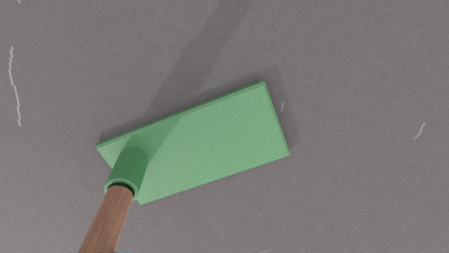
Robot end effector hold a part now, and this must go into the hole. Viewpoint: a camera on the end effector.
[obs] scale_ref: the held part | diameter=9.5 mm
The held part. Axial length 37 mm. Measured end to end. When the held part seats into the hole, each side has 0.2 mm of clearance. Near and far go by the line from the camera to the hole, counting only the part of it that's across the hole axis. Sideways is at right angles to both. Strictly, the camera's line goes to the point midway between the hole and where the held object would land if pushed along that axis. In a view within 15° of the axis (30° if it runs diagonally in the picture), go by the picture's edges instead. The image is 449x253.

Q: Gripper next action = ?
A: It's lined up and straight, so slide it straight in.
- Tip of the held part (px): (119, 195)
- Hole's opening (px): (120, 192)
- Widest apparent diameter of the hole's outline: 28 px
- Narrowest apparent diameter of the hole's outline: 20 px
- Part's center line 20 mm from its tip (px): (100, 243)
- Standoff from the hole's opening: 1.7 mm
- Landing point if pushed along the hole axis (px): (120, 192)
